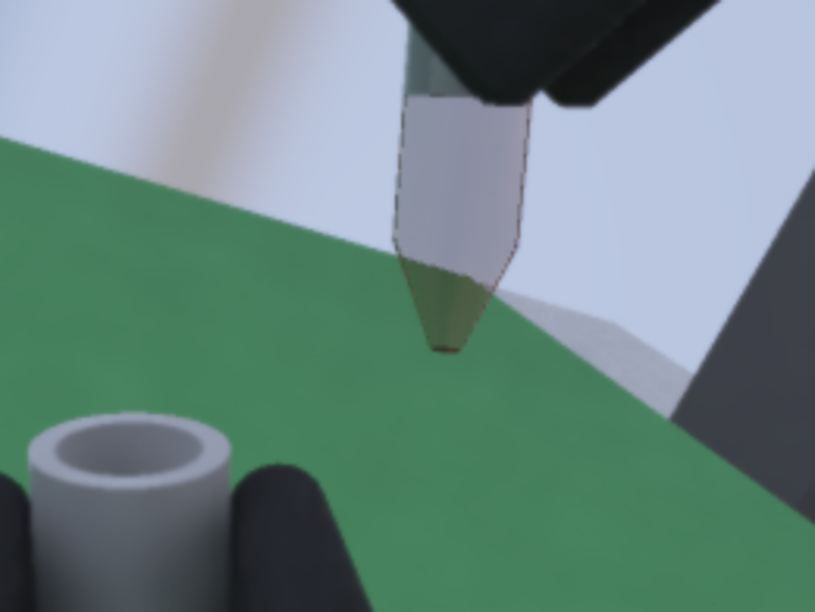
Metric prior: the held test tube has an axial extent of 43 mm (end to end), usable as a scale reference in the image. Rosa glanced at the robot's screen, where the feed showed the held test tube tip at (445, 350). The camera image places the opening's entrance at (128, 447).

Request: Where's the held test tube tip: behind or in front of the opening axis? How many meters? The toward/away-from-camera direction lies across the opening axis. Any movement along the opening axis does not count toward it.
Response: behind, 0.0169 m
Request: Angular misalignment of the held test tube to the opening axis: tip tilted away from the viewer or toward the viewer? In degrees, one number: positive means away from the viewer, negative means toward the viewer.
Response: -6
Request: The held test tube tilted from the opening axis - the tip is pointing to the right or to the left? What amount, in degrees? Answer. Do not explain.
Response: left, 3 degrees
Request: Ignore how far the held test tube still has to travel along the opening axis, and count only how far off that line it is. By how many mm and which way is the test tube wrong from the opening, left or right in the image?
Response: 24.8 mm right
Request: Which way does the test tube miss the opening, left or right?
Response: right
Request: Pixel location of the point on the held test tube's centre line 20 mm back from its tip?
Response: (465, 110)
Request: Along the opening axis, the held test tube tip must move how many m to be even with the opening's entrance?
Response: 0.0030 m
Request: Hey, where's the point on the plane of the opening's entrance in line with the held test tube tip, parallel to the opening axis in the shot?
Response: (443, 383)
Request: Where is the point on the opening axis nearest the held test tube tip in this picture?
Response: (127, 410)
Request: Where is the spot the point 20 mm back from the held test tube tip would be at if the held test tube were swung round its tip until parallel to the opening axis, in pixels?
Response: (456, 111)
